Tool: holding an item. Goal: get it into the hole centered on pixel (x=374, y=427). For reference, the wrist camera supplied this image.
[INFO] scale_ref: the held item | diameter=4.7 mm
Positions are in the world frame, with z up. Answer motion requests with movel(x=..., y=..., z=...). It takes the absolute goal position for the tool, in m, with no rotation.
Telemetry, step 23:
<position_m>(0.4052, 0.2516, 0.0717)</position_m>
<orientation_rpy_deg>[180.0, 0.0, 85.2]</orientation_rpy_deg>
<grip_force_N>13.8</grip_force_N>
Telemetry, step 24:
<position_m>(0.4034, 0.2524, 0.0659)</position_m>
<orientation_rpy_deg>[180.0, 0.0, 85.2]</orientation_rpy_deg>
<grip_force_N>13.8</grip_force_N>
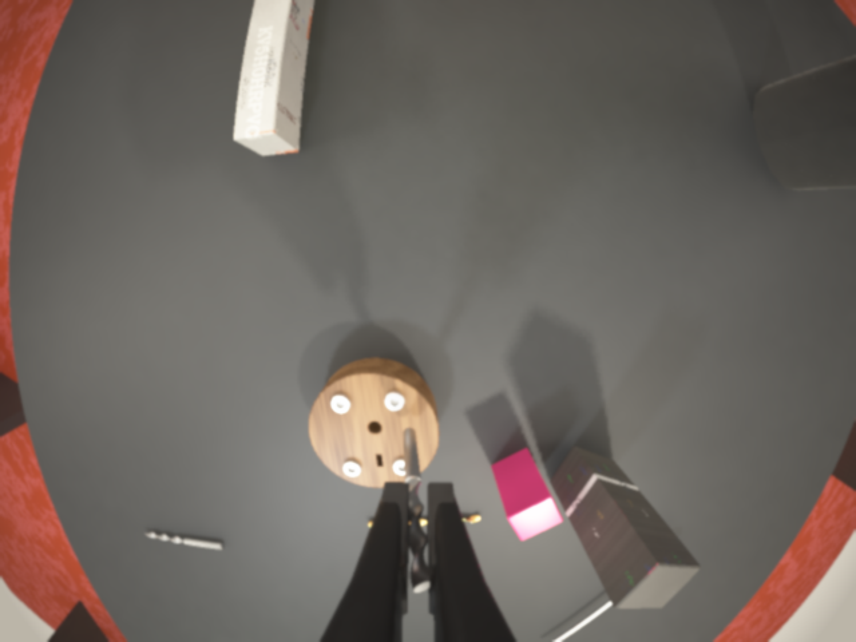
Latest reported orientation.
[180.0, 0.0, 85.2]

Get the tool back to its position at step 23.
movel(x=0.4052, y=0.2516, z=0.0717)
